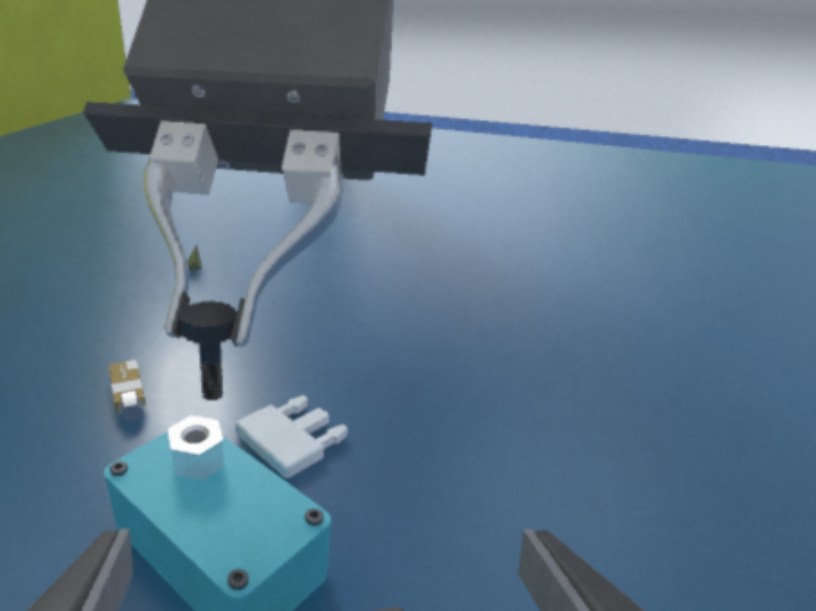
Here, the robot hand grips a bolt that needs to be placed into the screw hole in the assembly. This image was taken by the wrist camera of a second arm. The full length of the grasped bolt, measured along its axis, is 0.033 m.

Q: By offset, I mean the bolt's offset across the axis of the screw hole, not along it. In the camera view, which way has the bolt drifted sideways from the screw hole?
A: To the right
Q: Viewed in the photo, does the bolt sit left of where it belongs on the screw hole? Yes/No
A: No
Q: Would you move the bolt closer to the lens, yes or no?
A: No
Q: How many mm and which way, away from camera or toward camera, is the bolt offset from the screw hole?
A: 2.5 mm toward the camera.
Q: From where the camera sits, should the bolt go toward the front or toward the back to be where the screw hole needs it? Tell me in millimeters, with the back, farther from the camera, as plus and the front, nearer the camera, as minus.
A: +2.5 mm
